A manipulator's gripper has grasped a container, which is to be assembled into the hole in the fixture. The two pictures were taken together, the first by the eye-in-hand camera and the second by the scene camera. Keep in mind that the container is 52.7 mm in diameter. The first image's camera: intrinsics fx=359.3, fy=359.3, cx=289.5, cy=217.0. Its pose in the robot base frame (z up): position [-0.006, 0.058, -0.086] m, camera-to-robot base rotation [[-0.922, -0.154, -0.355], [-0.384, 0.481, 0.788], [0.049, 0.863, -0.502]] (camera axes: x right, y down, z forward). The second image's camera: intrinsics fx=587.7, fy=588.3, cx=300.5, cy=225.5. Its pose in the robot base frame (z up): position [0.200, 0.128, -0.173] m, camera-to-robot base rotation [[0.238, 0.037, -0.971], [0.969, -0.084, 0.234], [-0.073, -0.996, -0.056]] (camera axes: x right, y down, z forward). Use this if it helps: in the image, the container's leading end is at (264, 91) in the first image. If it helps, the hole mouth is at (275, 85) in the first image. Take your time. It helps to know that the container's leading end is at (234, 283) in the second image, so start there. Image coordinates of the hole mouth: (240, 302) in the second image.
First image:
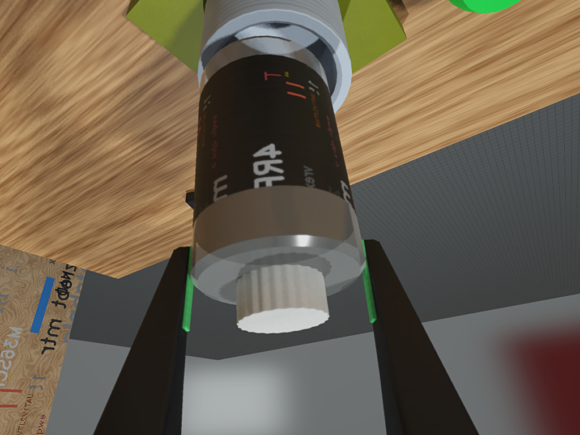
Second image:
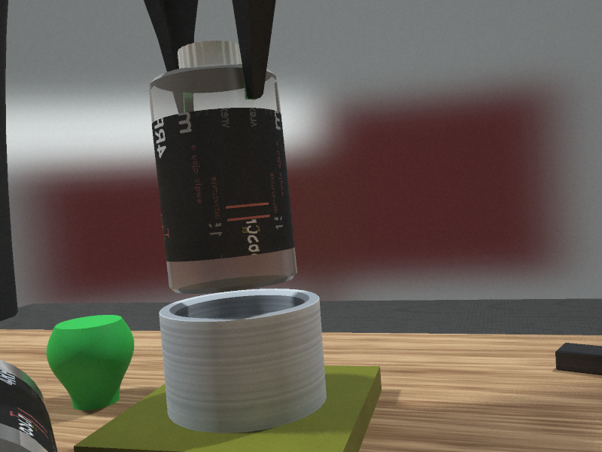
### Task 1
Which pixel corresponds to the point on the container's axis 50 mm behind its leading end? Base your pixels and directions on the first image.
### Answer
(272, 188)

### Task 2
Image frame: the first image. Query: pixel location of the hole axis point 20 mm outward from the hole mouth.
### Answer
(277, 118)

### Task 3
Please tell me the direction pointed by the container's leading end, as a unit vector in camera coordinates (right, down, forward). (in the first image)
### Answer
[-0.09, -0.86, 0.50]

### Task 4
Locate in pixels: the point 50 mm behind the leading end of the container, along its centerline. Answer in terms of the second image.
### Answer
(221, 163)

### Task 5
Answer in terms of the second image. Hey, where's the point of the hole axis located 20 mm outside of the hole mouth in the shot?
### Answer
(236, 256)

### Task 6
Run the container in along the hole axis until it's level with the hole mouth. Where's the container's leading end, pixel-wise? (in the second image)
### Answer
(236, 305)

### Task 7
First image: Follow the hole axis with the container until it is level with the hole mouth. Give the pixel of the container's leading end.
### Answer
(264, 77)

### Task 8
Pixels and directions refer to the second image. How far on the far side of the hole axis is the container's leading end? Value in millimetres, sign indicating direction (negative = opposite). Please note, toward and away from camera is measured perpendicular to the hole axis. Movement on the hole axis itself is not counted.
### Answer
-7

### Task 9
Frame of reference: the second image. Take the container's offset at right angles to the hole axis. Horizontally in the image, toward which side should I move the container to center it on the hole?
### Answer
The right.

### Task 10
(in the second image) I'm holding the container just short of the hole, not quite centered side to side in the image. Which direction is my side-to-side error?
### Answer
Leftward.

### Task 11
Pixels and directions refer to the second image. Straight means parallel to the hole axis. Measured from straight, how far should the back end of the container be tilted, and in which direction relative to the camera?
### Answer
2°, toward the camera

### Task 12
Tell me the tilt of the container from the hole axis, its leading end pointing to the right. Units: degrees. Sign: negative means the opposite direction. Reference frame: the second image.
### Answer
+1

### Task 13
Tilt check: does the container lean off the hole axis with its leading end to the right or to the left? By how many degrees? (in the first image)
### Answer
Left, 2°

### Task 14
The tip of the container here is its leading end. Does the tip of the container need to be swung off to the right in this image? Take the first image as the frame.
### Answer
Yes.
